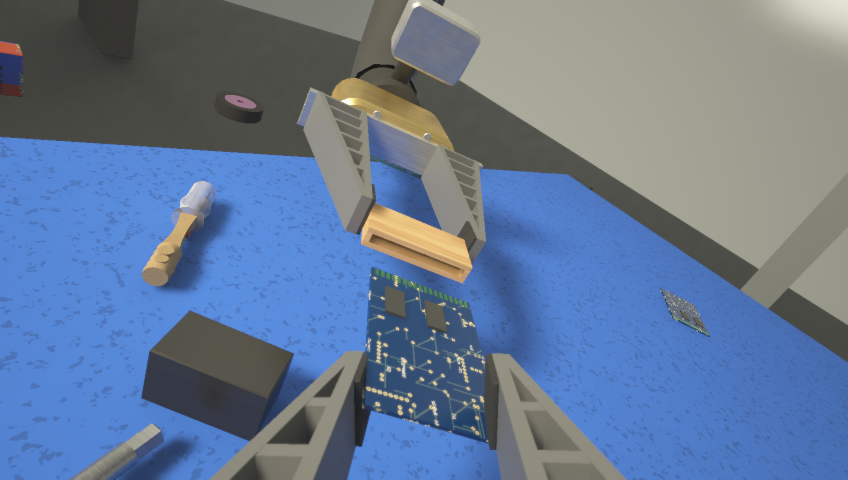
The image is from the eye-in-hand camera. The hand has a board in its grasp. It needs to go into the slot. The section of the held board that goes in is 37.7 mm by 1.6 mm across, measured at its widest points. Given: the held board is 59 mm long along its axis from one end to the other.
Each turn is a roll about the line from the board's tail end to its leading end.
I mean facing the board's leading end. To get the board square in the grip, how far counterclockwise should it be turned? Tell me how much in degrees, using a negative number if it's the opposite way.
-26.7

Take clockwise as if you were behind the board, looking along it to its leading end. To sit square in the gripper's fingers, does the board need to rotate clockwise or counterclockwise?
counterclockwise

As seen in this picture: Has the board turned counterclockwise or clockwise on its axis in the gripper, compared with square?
clockwise

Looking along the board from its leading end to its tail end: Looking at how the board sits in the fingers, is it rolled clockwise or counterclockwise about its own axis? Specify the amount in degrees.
counterclockwise, 26.7°
